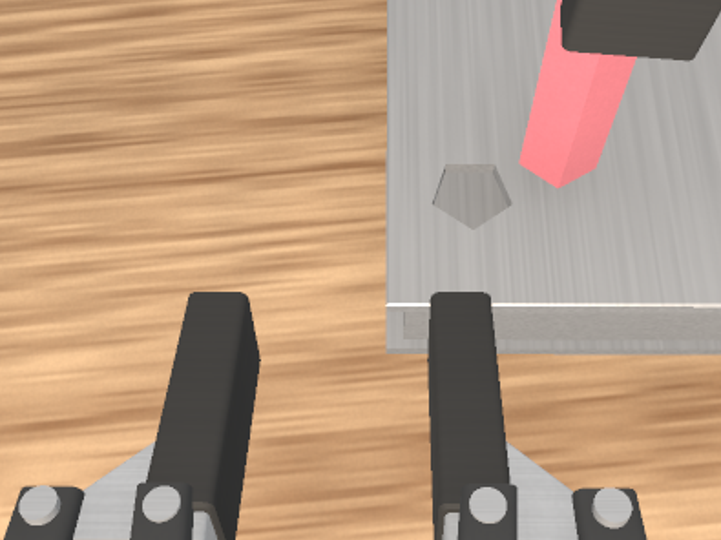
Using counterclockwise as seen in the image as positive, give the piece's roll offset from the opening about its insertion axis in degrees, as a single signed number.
-4
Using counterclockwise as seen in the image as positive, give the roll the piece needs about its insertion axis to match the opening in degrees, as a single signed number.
4
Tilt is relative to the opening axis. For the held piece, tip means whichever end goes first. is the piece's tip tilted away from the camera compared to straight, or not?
no
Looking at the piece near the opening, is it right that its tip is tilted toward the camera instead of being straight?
Yes
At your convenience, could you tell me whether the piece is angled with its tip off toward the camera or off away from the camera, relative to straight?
Toward
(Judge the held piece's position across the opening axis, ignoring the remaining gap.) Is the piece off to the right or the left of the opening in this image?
The right
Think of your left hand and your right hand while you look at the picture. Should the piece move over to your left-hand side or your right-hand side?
It should move over to the left-hand side.
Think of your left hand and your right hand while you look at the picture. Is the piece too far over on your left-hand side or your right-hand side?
It's too far over on the right-hand side.
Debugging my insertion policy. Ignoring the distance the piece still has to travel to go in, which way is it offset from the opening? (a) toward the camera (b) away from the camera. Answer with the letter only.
b
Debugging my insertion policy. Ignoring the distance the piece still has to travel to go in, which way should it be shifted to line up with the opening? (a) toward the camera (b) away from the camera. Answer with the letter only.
a
